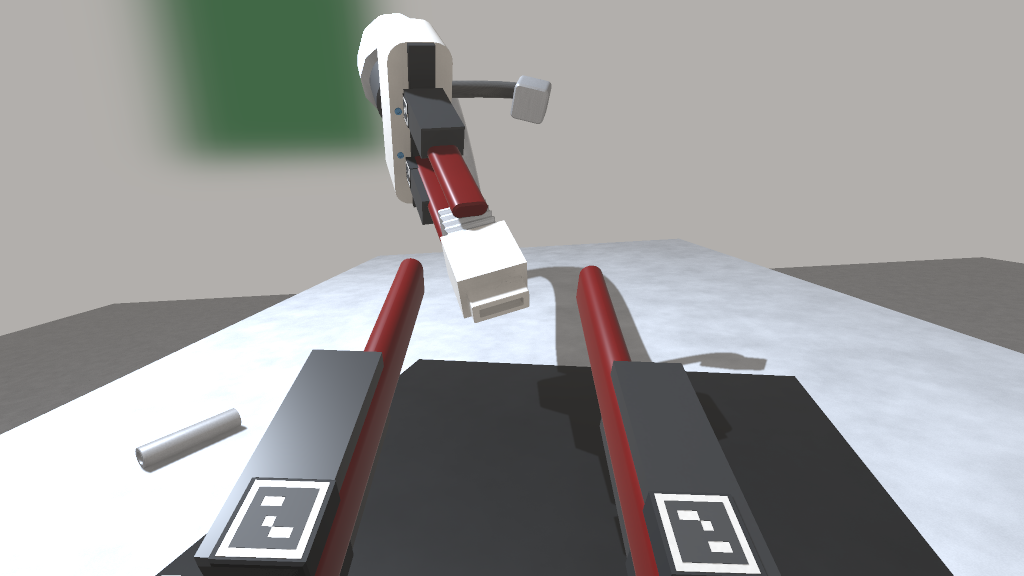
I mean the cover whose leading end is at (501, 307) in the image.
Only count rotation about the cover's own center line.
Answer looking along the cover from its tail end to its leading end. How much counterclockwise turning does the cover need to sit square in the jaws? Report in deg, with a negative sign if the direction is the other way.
9.8

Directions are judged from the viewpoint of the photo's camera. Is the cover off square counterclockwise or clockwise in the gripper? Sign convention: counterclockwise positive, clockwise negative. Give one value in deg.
9.8

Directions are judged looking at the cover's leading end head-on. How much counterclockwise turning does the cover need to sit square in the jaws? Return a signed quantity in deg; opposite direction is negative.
-9.8
